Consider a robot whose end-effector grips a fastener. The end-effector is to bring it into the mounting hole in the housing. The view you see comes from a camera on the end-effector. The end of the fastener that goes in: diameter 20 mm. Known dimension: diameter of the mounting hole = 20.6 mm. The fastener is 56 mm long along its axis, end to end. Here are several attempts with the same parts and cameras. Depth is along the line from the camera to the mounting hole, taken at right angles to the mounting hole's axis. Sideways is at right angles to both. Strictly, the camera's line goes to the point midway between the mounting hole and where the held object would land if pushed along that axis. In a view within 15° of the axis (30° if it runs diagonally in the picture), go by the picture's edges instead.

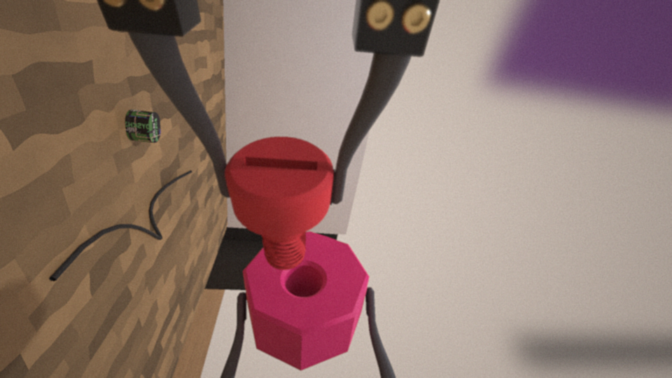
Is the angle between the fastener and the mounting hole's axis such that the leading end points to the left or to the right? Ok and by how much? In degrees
right, 1°

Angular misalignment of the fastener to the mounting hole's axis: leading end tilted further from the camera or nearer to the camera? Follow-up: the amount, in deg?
further, 11°
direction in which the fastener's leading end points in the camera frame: [-0.08, 0.72, 0.69]

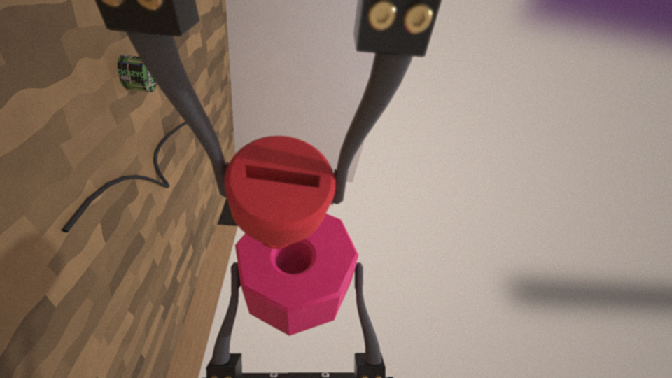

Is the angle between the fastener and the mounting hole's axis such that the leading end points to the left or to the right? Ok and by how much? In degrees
left, 5°

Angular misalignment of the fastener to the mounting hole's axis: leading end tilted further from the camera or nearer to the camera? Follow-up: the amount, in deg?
further, 17°
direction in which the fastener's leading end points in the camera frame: [-0.20, 0.47, 0.86]

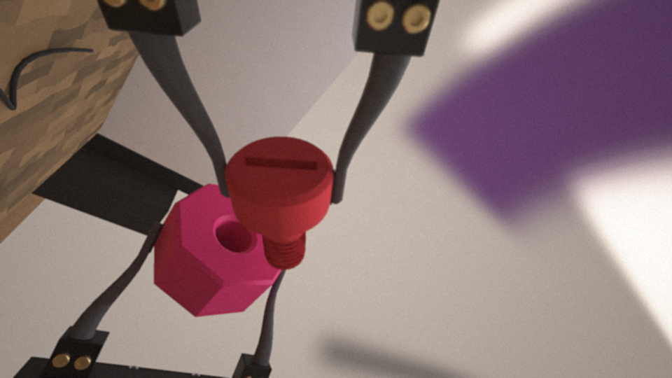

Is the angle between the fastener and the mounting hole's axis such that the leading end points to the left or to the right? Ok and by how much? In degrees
right, 27°

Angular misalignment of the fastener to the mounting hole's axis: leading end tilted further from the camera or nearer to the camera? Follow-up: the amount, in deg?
further, 21°
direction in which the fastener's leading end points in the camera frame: [-0.08, 0.72, 0.69]

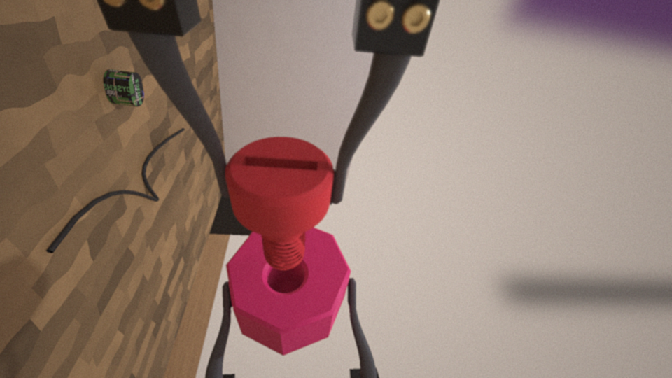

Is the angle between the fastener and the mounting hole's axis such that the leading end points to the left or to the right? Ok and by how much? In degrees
0°

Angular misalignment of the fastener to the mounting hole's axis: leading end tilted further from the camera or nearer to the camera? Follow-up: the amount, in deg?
0°
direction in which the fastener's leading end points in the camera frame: [-0.08, 0.72, 0.69]

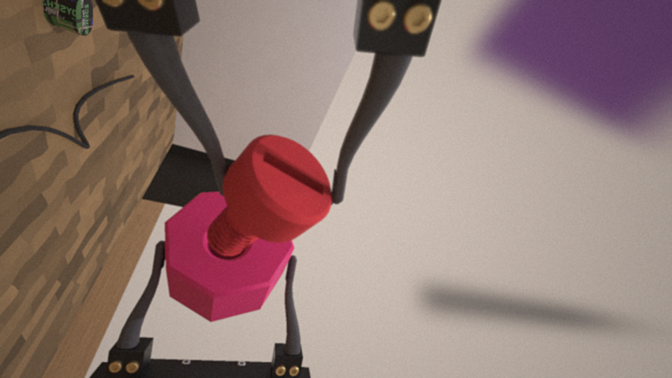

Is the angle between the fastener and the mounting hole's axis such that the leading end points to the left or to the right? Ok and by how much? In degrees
left, 21°

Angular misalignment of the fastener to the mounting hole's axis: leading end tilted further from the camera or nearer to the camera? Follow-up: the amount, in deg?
further, 5°
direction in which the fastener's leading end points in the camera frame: [-0.65, 0.50, 0.58]

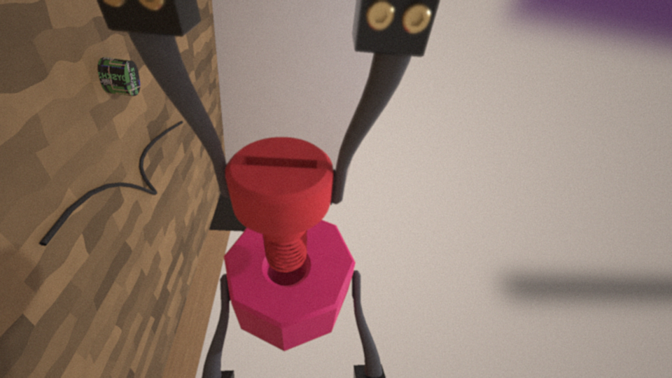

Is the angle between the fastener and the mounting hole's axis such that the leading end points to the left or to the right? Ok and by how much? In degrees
right, 1°

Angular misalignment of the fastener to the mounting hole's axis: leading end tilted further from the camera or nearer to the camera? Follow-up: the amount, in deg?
nearer, 3°
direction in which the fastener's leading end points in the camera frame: [-0.06, 0.74, 0.67]

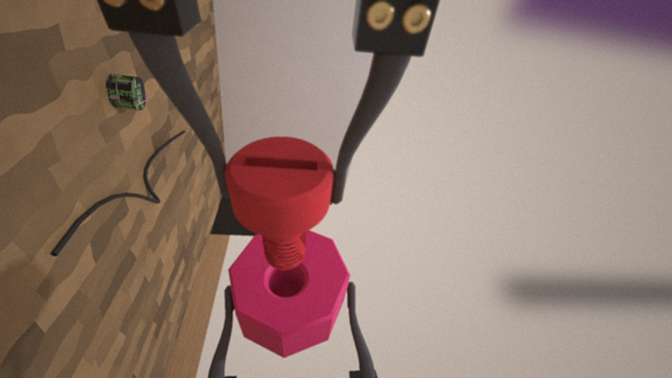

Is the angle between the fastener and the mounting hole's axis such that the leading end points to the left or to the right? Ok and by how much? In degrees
0°

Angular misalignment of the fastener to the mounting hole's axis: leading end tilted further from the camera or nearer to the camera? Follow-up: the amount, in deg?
0°
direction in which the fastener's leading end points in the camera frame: [-0.08, 0.72, 0.69]

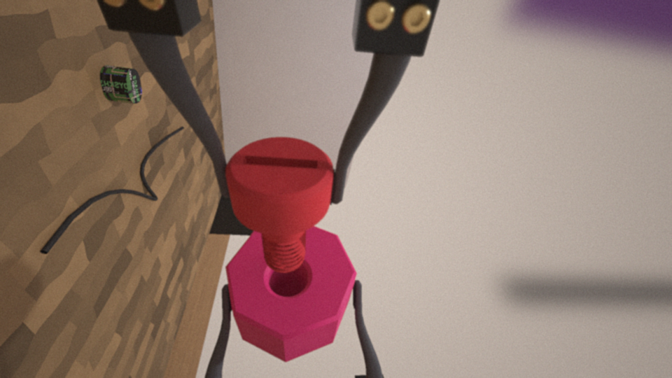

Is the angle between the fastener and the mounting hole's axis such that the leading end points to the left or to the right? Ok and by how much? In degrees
0°

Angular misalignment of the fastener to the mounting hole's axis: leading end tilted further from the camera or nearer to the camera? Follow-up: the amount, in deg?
nearer, 3°
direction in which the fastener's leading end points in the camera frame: [-0.08, 0.75, 0.66]
